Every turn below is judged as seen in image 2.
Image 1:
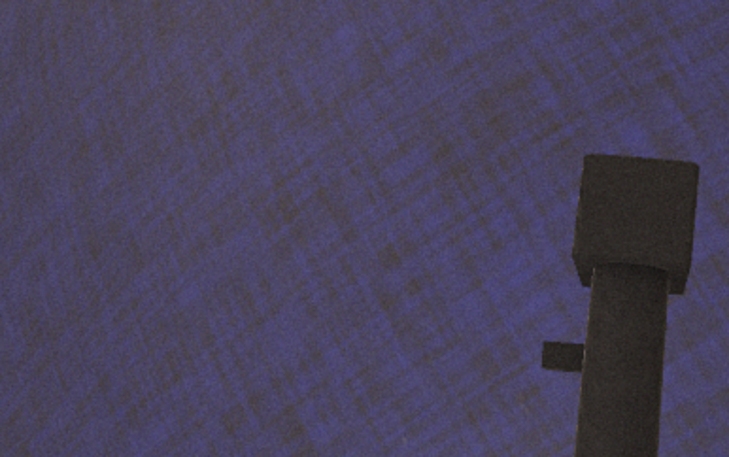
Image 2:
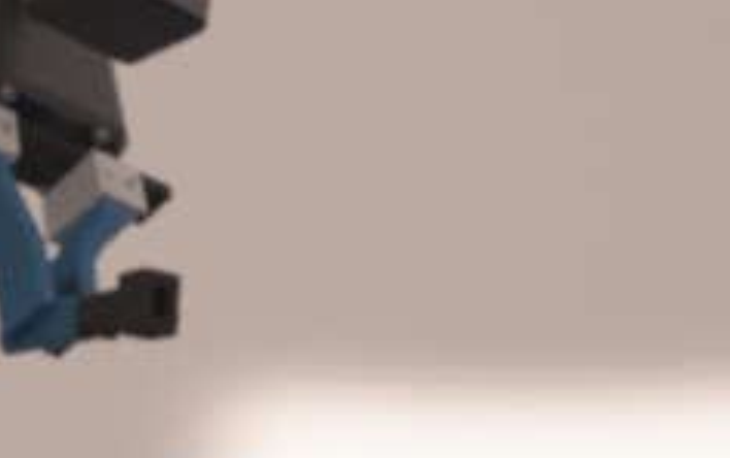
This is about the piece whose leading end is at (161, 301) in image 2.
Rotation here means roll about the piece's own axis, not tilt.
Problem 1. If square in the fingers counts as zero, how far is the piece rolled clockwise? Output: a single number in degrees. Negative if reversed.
-7
